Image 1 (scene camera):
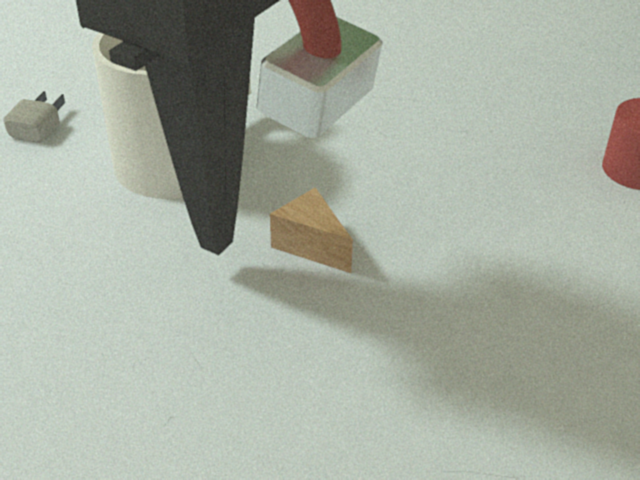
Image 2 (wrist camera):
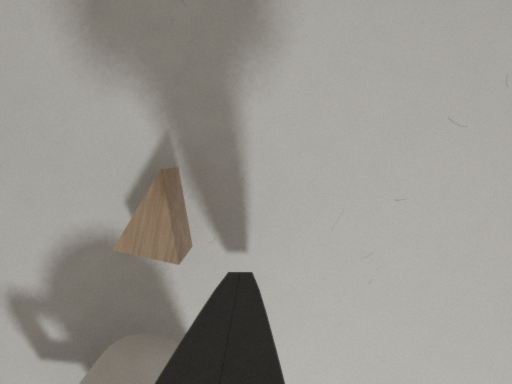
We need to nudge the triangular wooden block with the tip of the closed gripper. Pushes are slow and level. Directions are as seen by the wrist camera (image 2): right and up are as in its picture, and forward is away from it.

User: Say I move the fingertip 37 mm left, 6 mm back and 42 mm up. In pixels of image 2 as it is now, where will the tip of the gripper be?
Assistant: [164, 200]

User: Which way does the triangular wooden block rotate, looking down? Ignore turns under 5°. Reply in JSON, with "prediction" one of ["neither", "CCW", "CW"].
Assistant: {"prediction": "CCW"}
